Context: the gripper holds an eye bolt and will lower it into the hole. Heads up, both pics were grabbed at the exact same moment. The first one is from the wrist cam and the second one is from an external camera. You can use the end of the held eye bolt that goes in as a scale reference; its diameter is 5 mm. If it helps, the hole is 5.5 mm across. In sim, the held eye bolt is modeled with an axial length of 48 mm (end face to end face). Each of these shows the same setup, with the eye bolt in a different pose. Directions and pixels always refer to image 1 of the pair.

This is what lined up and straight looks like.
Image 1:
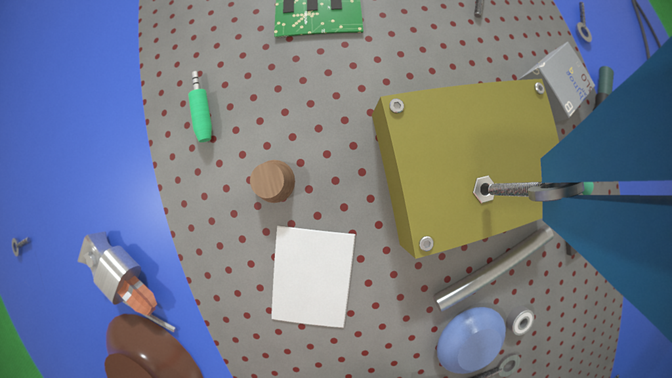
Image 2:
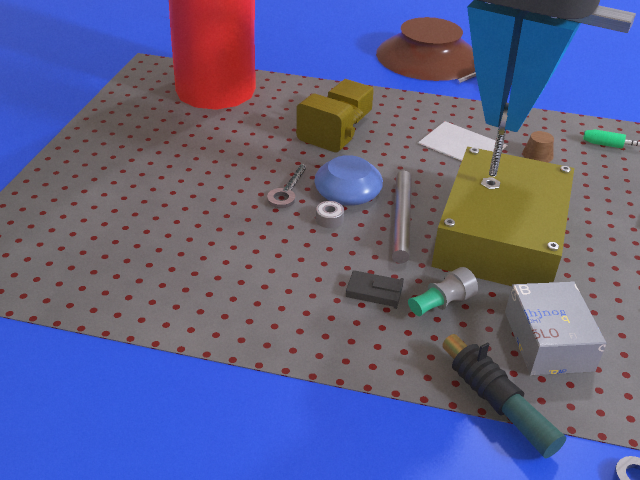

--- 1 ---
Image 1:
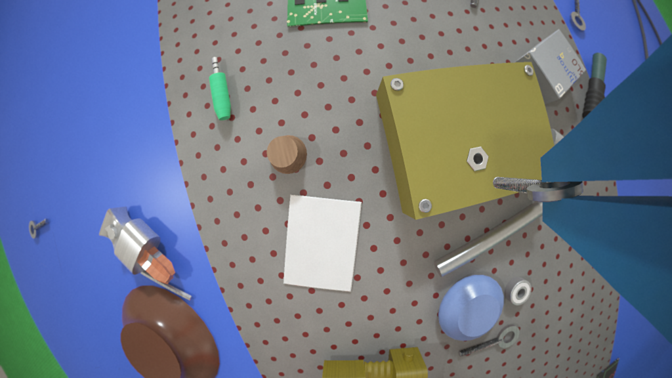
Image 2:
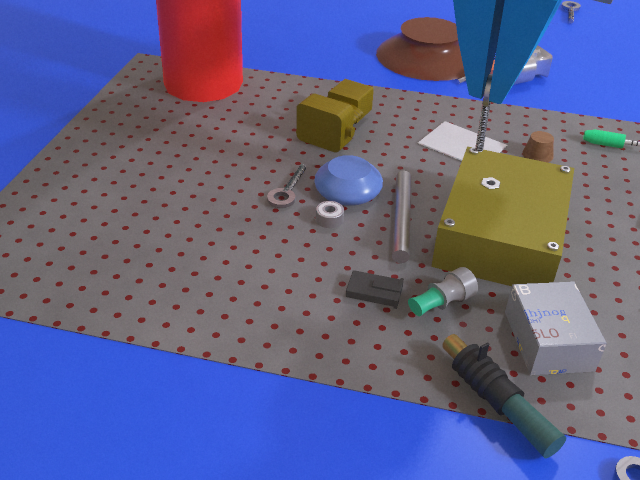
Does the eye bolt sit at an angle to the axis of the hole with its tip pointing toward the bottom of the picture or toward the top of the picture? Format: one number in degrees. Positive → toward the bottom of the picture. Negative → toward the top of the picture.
-2
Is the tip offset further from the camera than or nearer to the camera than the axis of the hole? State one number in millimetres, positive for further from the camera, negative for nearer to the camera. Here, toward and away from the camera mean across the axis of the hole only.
-1.7
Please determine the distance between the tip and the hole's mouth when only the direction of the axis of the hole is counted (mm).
19.2 mm
